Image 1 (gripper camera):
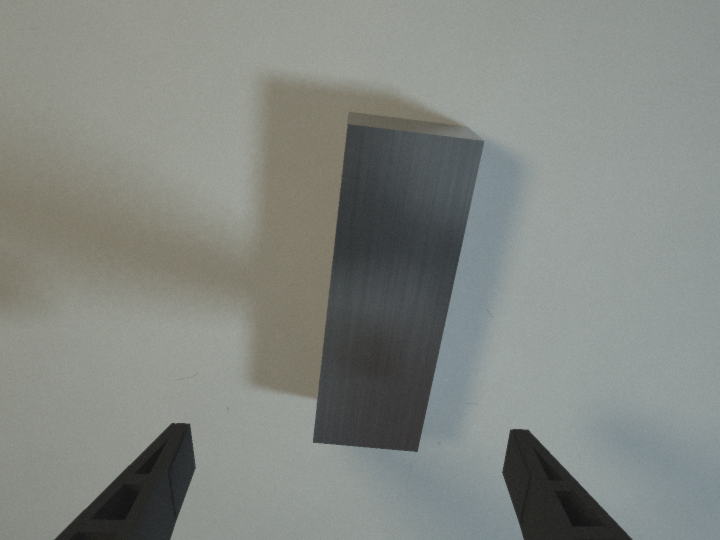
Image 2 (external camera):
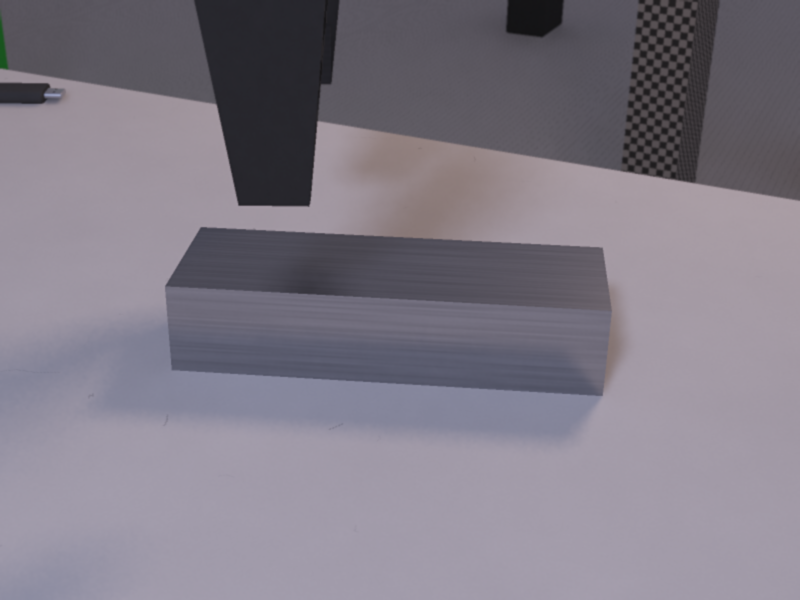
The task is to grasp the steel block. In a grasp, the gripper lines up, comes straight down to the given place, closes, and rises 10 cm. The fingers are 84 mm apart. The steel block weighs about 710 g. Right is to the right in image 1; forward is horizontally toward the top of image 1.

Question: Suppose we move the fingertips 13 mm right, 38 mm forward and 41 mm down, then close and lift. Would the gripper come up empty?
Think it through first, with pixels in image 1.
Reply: Open fingertips: (254, 255) and (526, 262)
Their height above the table: 14 mm
Way in: clear.
The fingers overlap it by 10 mm from their tips.
Width at the pads: 37 mm
Once gripped, the pads press on it about 5° from head-on.
Weight: about 710 g
Center of mass: (385, 293), 13 mm horizontally from the middle of where it's gripped
The pads can hold that.
Answer: No

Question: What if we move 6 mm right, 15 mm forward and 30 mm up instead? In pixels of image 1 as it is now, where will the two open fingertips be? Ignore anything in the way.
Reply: (170, 492) and (578, 498)
